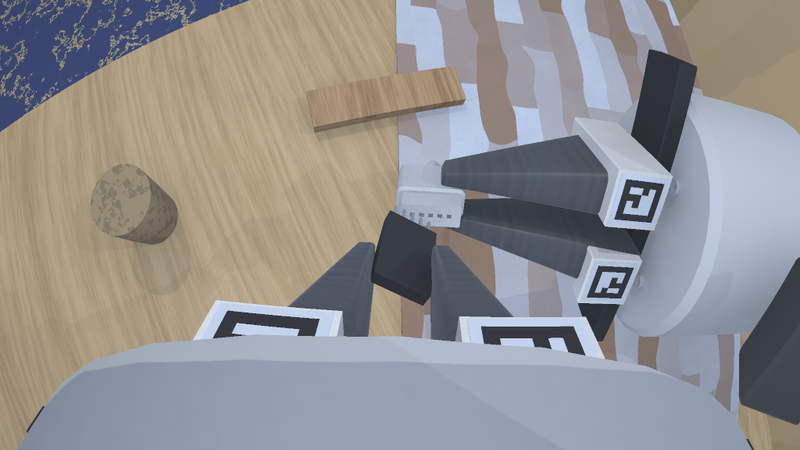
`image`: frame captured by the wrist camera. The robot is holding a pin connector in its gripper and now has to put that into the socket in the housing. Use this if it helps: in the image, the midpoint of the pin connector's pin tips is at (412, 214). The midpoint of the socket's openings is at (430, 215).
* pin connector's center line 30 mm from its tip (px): (399, 287)
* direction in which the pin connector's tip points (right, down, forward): [0.12, -0.54, 0.83]
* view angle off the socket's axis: 31°
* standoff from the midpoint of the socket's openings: 0.5 mm
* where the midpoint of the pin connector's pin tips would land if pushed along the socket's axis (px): (412, 213)

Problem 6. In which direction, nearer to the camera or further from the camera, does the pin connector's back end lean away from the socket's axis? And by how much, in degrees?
further, 1°

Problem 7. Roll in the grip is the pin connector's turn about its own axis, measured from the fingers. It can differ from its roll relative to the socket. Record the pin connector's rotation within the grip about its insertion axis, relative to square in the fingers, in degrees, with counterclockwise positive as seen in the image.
-25°

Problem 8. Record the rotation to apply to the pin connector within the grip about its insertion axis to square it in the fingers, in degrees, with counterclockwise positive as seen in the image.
+25°

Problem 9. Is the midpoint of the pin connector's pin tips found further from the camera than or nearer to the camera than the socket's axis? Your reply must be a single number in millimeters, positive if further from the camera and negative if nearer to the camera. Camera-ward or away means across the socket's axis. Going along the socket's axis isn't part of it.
-0.6

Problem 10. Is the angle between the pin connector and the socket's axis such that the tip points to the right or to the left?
right

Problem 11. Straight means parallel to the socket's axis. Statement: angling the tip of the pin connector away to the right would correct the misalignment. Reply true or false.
false

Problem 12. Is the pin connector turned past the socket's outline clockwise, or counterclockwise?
clockwise

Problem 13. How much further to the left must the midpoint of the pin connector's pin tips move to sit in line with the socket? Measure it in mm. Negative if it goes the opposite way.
-4.9
